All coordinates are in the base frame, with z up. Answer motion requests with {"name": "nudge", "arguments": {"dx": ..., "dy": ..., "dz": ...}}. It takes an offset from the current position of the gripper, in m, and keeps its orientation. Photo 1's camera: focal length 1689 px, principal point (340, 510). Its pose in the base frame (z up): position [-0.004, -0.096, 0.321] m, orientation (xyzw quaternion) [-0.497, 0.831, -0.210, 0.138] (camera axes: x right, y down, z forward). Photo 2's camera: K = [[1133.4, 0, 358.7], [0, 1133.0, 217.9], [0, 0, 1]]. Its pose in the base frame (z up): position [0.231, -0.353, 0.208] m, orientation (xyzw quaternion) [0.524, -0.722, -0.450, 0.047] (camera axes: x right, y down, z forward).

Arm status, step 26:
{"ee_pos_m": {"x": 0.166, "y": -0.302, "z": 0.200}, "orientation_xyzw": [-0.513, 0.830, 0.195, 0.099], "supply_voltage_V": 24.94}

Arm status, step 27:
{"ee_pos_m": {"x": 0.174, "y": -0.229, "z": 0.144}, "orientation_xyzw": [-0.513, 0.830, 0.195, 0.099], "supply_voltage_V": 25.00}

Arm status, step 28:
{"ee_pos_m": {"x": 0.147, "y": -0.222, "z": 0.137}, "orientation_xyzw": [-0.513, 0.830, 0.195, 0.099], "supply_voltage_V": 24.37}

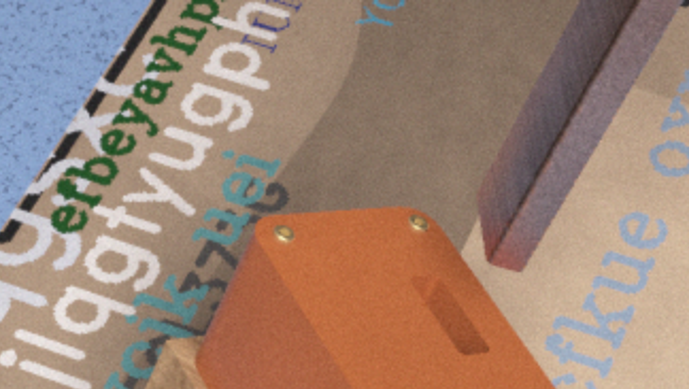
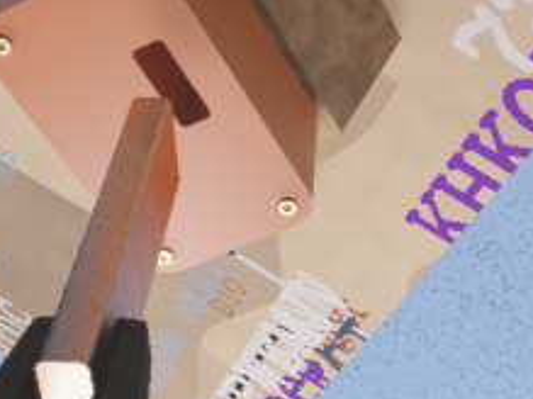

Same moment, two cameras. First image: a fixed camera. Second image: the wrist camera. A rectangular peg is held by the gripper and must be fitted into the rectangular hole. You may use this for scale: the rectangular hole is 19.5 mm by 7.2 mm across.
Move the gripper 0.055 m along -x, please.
{"name": "nudge", "arguments": {"dx": -0.055, "dy": 0.000, "dz": 0.000}}
